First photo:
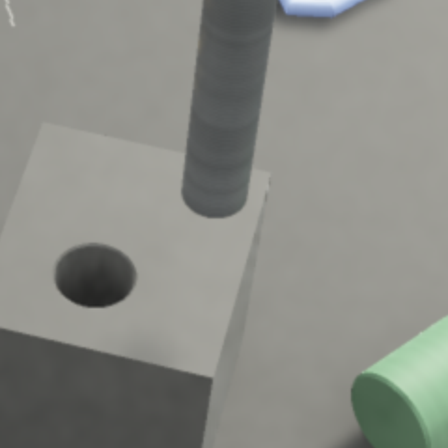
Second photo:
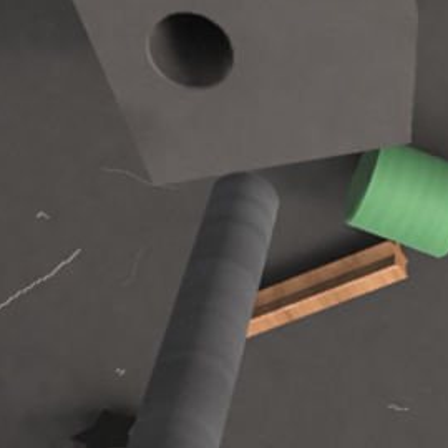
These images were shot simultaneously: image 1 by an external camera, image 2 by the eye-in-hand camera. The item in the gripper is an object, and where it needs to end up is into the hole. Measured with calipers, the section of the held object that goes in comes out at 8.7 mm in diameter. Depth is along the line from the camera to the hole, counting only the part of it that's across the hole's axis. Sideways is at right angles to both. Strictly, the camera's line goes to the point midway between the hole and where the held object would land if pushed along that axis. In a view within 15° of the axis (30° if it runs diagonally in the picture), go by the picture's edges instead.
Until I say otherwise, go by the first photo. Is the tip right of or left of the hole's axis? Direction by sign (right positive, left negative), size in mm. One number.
+14.6
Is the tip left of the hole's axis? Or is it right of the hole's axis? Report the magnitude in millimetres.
Right, 14.6 mm
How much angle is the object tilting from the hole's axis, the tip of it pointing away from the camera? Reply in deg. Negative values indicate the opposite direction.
+1
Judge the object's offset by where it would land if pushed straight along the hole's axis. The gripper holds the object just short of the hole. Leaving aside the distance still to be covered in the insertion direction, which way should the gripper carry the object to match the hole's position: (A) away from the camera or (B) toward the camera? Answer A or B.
B
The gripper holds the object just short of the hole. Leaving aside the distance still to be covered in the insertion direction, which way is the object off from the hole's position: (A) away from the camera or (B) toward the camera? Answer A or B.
A
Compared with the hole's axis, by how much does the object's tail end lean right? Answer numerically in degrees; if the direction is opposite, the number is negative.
-1
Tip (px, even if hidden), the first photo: (213, 196)
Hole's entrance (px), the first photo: (94, 275)
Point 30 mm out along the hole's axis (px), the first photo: (107, 123)
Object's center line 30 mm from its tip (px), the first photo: (235, 35)
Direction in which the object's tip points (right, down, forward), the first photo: [-0.01, 0.59, 0.81]
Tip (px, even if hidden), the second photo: (245, 197)
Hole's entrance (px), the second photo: (190, 51)
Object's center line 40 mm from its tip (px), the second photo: (180, 424)
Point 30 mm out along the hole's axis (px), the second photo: (141, 182)
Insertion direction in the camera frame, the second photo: [0.04, -0.66, 0.75]
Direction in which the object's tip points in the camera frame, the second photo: [0.06, -0.66, 0.75]
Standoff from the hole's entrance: 14.9 mm
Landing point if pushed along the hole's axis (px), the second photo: (261, 134)
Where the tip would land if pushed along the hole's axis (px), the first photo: (203, 268)
